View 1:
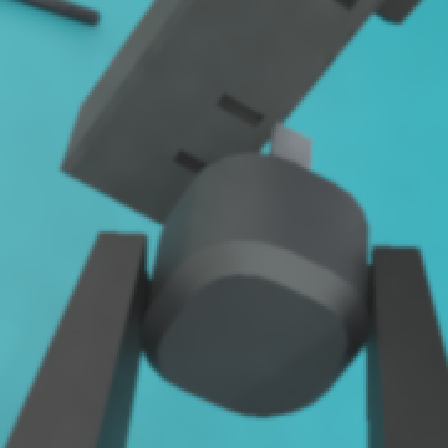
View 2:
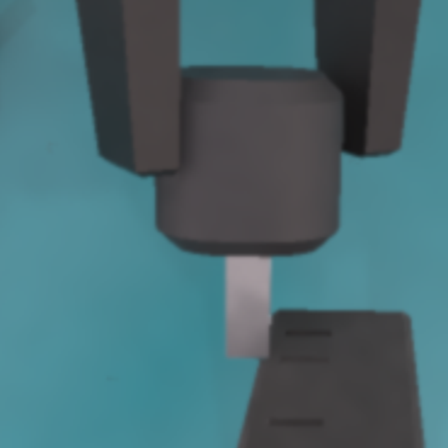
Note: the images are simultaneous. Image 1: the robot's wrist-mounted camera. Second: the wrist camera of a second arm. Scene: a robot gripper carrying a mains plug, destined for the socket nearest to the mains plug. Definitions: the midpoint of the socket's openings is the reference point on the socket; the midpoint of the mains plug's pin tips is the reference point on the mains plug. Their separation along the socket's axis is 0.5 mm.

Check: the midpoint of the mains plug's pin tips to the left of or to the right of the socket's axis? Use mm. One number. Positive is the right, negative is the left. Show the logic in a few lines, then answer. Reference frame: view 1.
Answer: Tip at (271, 161), socket at (217, 138)
Gap along the axis ≈ 0.5 mm
Pushed straight in, it lands at (271, 159)
Its miss has a component of 55.9 px to the right
Scale that way ≈ 6.41 px/mm
Offset = 55.9 / 6.41 = 8.7 mm
So: 8.7

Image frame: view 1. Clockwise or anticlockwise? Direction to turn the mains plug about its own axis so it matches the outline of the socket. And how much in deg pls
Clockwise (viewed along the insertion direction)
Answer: 4° clockwise

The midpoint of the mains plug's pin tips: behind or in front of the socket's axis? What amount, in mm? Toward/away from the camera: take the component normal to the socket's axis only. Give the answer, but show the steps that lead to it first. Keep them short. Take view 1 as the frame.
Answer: View 1: tip at (271, 161), socket at (217, 138)
View 2: tip at (248, 345), socket at (307, 345)
Let g be the gap along the axis, d the offset away from view 1's camera, and s the offset to the right in view 1
s ≈ 8.7 mm
In view 1 it looks 2.4 mm out along the axis: 0.56 g + 0.83 d - 0.03 s = 2.4
In view 2 it looks 0.1 mm out along the axis: 0.95 g + 0.29 d - 0.14 s = 0.1
Solving: g = 0.5 mm, d = 2.9 mm
So: 2.9 mm behind

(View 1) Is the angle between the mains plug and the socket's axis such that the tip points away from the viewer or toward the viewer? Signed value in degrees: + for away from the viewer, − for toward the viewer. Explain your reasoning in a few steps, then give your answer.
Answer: Tip at (271, 161)
30 mm back along its center line: (258, 287)
If it were straight, that would be at (262, 287)
The difference has a component of 1.3 px away from the viewer
At about 5.63 px/mm, that's 1.3 / 5.63 = 0.2 mm
Its back end leans asin(0.2 / 30) = 0° that way
So: 0

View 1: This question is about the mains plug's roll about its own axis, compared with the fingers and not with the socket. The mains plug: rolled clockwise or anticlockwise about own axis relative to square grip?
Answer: clockwise
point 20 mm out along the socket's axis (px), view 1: (206, 217)
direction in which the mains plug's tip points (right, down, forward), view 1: [0.04, -0.55, 0.84]
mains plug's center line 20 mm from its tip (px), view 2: (248, 219)
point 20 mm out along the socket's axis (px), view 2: (307, 221)
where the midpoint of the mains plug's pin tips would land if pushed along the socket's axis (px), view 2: (248, 348)
